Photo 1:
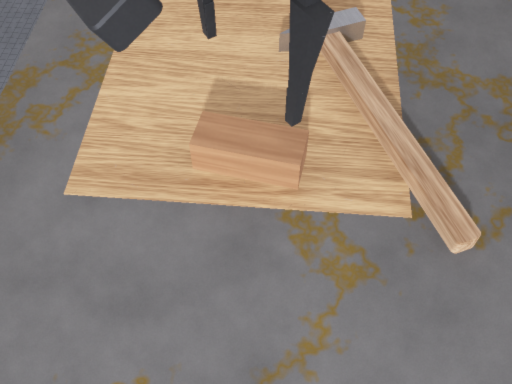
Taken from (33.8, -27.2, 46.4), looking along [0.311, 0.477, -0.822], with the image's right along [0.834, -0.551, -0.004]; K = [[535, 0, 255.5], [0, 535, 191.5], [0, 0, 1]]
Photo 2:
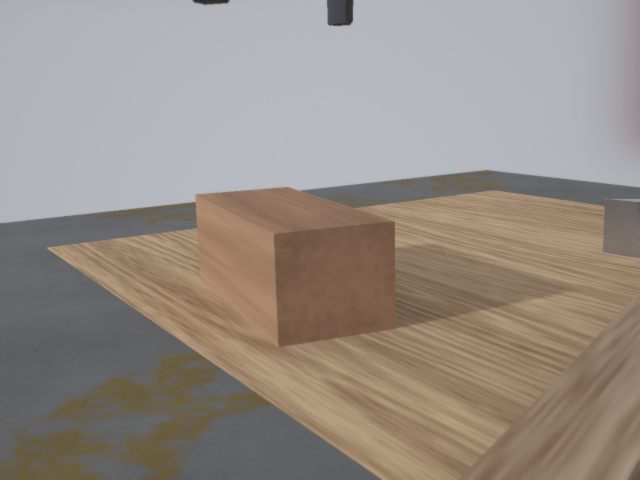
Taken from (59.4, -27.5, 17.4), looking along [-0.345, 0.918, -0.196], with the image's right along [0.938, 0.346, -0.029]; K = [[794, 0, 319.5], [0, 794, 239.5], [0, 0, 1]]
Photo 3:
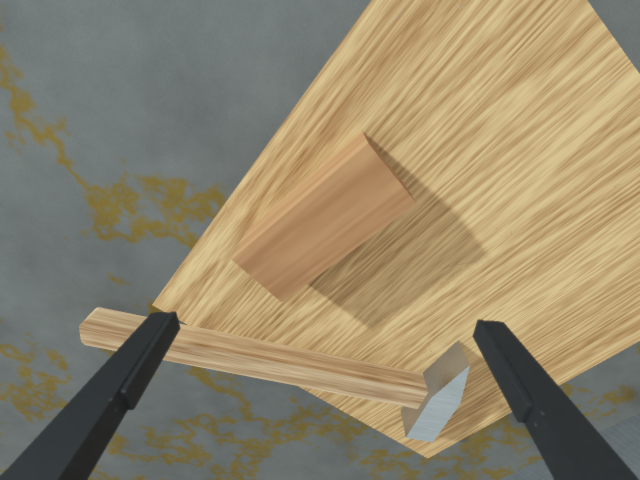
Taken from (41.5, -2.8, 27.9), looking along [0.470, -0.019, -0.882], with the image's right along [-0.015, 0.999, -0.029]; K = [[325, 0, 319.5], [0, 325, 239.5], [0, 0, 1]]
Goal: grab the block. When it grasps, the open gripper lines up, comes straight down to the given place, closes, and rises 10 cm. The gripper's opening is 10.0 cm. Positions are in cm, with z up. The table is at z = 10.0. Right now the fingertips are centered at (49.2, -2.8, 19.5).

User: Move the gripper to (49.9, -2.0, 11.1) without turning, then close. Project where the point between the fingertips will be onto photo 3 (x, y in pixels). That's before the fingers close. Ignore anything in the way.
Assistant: (339, 231)

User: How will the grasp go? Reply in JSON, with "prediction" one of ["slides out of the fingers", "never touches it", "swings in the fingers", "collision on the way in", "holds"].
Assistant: {"prediction": "collision on the way in"}

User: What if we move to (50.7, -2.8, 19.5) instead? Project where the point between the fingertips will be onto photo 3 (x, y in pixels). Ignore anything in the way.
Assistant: (324, 354)

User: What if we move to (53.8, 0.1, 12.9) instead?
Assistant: (374, 306)

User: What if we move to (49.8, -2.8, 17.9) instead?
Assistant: (325, 307)

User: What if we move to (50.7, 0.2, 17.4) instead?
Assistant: (397, 318)
